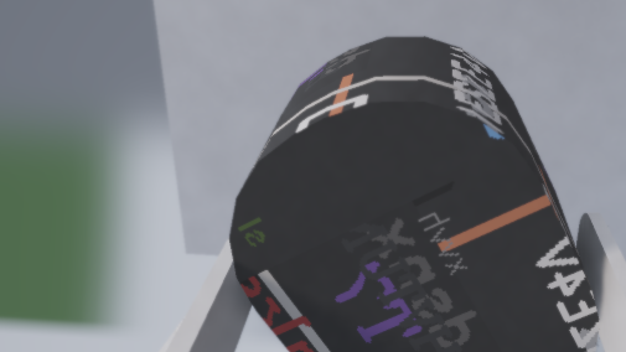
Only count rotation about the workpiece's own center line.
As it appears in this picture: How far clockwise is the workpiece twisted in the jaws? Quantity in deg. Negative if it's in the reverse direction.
-29
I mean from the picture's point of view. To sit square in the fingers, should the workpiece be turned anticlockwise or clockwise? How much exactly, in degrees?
29° clockwise
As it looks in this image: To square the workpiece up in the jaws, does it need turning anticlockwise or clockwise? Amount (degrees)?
29° clockwise
